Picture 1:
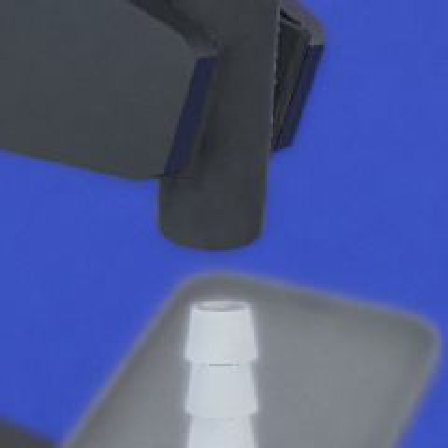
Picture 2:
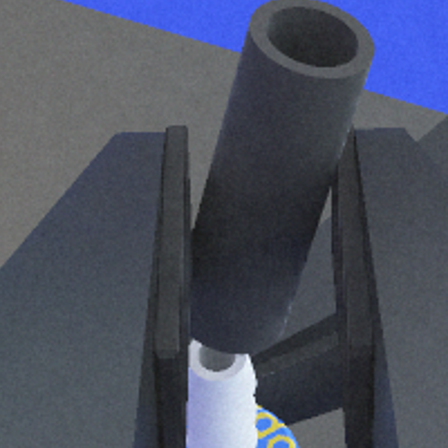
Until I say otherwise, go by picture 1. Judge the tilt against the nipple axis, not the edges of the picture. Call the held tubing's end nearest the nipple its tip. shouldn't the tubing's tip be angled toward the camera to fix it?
yes
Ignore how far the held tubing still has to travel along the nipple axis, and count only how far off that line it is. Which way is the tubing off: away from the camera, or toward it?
toward
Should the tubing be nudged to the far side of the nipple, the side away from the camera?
Yes
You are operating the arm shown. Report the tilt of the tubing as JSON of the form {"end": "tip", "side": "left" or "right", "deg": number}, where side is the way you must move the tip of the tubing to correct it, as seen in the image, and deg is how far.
{"end": "tip", "side": "right", "deg": 3}
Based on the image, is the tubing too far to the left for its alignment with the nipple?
Yes
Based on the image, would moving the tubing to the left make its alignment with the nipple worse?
Yes
